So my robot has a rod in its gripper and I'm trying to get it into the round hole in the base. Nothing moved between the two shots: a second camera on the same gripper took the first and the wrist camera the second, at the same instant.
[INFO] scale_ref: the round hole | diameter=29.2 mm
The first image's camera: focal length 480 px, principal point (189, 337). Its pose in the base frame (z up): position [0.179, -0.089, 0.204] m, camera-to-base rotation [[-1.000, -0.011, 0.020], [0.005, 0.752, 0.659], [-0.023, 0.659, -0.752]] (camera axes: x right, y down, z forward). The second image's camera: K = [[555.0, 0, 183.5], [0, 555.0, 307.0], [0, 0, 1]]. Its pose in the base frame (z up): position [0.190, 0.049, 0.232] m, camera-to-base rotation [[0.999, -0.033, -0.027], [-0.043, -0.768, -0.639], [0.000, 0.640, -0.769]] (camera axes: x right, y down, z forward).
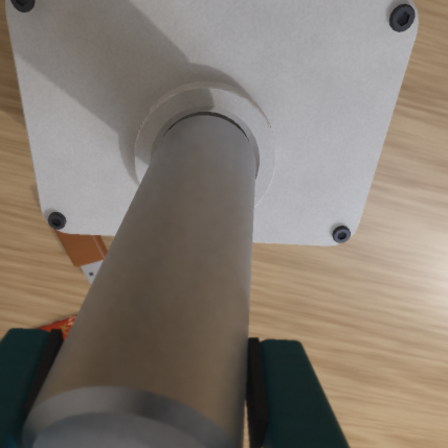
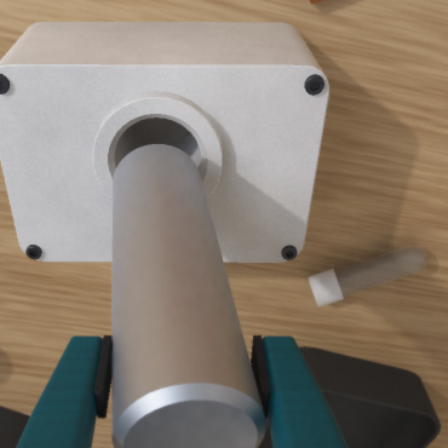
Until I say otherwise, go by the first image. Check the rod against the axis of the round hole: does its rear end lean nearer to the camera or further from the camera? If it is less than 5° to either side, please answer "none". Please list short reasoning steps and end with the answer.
If it were straight, the rod would be seen about 22° from end-on
It's seen about 22° from end-on
Its rear end leans 22 - 22 = 0°
So: none

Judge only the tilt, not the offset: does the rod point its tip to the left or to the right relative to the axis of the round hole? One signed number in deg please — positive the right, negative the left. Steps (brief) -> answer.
Tip at (205, 166)
50 mm back along its center line: (182, 258)
If it were straight, that would be at (206, 259)
The difference has a component of 23.7 px to the left
At about 4.81 px/mm, that's 23.7 / 4.81 = 4.9 mm
Its rear end leans asin(4.9 / 50) = 6° that way, so its tip points to the right
So: 6

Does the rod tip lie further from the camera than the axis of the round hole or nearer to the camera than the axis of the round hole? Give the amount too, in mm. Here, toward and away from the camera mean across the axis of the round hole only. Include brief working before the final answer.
The first image: tip at (205, 166), round hole at (204, 164)
The second image: tip at (156, 183), round hole at (157, 163)
Let g be the gap along the axis, d the offset away from the first image's camera, and s the offset to the right in the first image
s ≈ 0.3 mm
In the first image it looks 0.5 mm out along the axis: 0.36 g + 0.93 d = 0.5
In the second image it looks 6.5 mm out along the axis: 0.43 g - 0.89 d + 0.15 s = 6.5
Solving: g = 9.0 mm, d = -2.9 mm
So: 2.9 mm nearer
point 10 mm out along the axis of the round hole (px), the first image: (204, 177)
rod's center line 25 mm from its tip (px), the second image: (162, 224)
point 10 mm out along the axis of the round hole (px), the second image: (156, 176)
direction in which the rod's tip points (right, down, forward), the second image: [-0.10, -0.64, 0.76]
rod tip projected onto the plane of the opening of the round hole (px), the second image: (157, 171)
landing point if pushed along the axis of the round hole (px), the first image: (205, 154)

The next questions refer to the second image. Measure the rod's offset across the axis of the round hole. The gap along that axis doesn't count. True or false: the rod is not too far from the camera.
False
